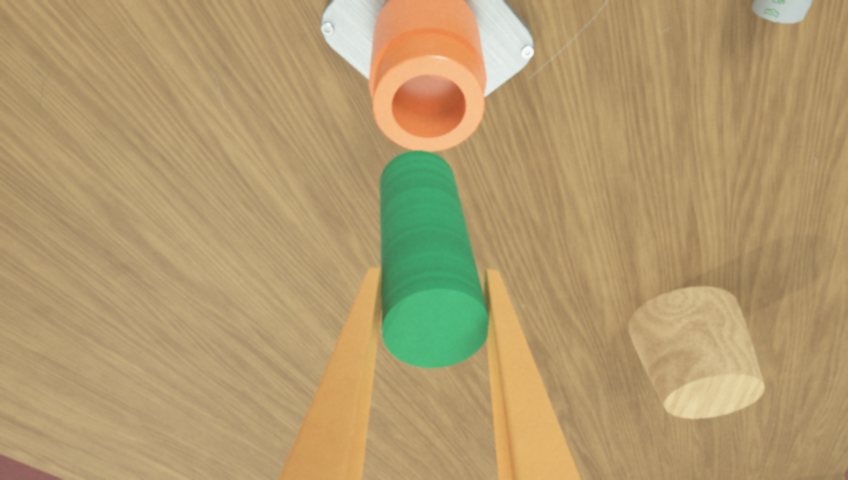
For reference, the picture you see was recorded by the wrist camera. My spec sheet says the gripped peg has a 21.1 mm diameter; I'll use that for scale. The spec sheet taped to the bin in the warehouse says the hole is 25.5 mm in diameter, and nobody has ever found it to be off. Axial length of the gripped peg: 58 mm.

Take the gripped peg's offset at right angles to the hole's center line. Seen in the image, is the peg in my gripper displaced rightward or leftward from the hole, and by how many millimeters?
Leftward, 4.1 mm

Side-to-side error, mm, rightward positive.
-4.1 mm

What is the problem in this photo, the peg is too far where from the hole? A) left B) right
A

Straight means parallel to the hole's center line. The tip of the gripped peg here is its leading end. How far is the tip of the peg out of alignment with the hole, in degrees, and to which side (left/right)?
3 degrees, left

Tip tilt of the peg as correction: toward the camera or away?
As correction, the tip should be tilted 12° toward the camera.

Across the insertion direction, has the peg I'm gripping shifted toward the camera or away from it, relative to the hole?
It has shifted toward the camera.
